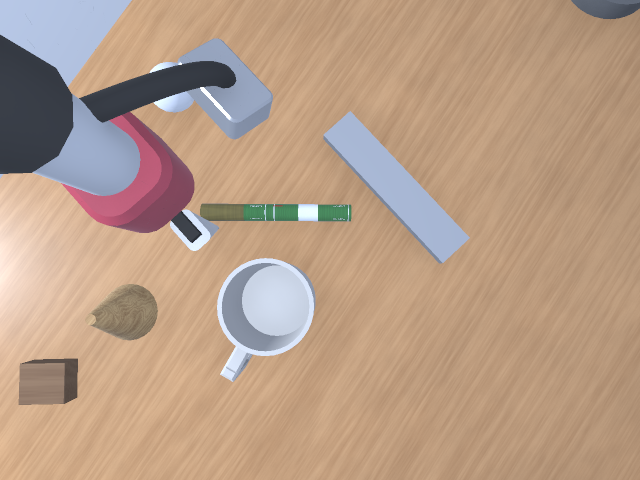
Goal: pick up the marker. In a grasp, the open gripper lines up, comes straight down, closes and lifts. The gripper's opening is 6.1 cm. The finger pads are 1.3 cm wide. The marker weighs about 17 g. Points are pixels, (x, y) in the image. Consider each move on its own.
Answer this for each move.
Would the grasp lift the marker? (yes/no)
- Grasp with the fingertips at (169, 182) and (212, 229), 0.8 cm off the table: no
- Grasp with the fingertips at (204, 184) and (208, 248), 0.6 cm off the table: yes
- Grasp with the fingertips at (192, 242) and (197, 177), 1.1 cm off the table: no
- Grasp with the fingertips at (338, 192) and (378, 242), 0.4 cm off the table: no
